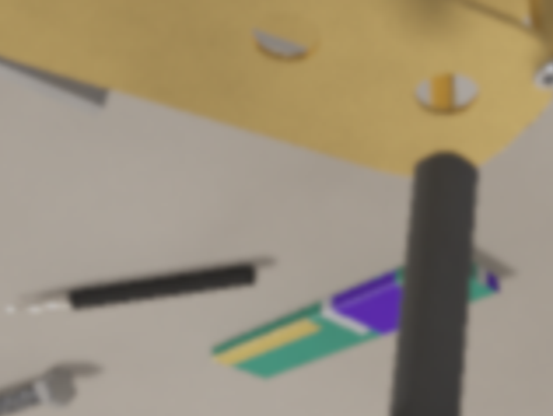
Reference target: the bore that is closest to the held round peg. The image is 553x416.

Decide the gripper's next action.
Tilt the held round peg's back end 6 deg to the right, pivoting on its tip. Move the held round peg 1.6 mm away from the viewer. Then guide it straight in.
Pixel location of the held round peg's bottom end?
(447, 162)
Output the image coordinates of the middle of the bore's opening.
(446, 95)
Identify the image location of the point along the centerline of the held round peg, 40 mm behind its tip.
(425, 409)
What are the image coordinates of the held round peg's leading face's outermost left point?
(425, 161)
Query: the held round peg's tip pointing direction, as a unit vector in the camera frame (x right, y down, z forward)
[0.09, -0.93, 0.36]
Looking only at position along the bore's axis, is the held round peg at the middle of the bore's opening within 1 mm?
no
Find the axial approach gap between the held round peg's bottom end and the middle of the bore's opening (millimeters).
13.8 mm
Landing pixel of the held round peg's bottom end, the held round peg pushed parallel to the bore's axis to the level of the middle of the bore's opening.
(444, 89)
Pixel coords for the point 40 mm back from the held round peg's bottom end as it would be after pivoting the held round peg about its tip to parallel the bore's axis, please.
(456, 409)
